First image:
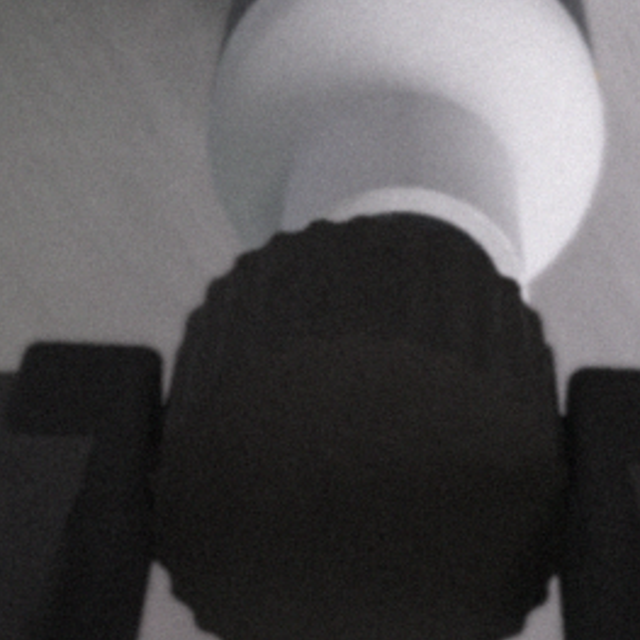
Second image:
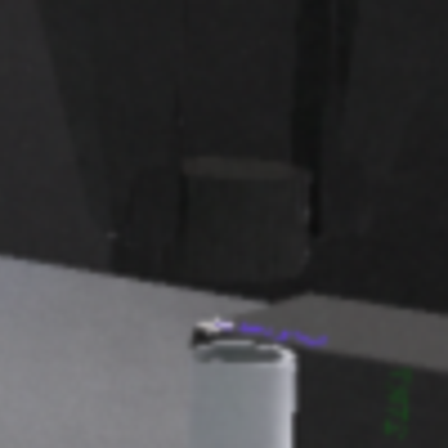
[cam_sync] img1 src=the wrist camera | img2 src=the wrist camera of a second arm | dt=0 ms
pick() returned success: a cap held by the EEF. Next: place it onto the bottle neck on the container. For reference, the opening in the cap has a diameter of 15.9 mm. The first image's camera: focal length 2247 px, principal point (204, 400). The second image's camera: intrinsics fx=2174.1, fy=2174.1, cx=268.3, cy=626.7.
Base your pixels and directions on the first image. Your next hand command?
Shift the cap 2 mm right and 1 mm farther from the camera. Then push it straight on.
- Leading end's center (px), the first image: (363, 389)
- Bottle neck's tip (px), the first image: (400, 305)
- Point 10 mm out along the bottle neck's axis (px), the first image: (399, 389)
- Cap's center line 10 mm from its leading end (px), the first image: (359, 488)
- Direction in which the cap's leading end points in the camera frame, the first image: [0.08, -0.48, 0.87]
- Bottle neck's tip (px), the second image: (242, 354)
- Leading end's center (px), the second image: (230, 267)
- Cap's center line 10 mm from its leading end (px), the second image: (234, 191)
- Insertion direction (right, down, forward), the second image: [-0.05, 0.94, 0.34]
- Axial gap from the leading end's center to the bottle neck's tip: 12 mm
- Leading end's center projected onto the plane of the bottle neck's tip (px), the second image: (227, 353)
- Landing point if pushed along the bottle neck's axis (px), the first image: (368, 291)
